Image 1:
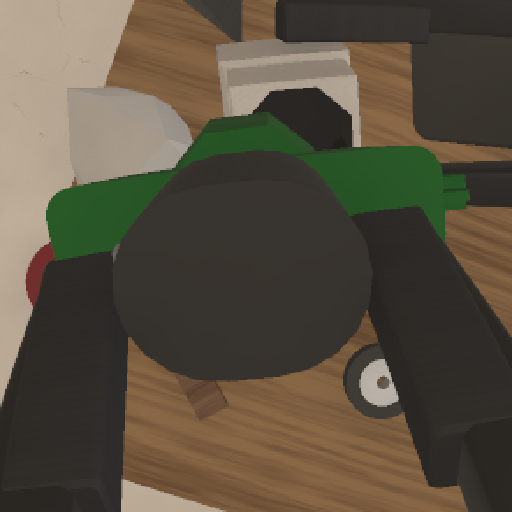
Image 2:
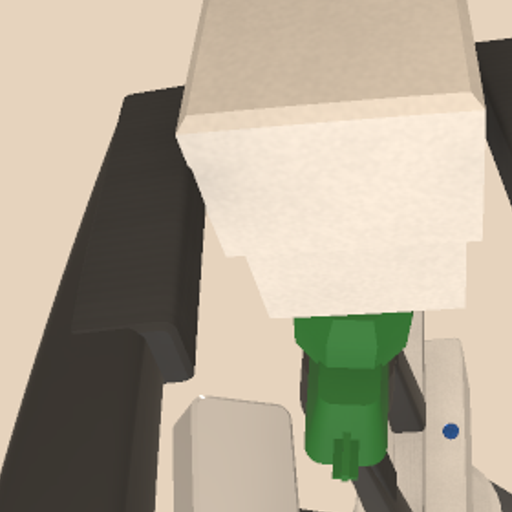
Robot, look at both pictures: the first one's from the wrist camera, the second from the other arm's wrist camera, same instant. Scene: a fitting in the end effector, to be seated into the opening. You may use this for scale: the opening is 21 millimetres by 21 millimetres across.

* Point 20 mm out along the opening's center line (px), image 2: (378, 311)
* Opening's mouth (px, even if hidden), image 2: (366, 235)
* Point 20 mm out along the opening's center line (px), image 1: (311, 178)
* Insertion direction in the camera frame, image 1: [-0.01, -0.56, 0.83]
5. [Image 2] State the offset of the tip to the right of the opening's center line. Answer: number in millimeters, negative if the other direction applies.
-2.8
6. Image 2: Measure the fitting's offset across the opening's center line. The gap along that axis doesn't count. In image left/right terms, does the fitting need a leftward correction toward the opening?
No
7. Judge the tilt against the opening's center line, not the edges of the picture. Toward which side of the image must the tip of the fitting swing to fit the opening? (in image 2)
Left
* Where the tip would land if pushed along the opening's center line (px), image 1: (241, 125)
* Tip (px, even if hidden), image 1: (248, 174)
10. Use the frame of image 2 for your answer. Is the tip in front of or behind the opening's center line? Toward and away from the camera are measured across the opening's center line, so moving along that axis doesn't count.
Behind
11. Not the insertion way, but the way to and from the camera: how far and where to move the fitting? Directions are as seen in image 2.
11.0 mm closer to the camera
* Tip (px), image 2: (354, 278)
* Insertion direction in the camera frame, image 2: [-0.14, -0.63, -0.76]
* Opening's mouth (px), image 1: (298, 141)
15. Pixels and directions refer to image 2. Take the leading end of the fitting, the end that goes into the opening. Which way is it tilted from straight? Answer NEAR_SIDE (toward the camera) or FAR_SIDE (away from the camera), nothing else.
NEAR_SIDE
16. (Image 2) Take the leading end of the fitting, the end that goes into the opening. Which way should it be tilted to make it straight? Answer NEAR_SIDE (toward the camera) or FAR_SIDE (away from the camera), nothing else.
FAR_SIDE
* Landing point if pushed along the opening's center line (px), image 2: (334, 176)
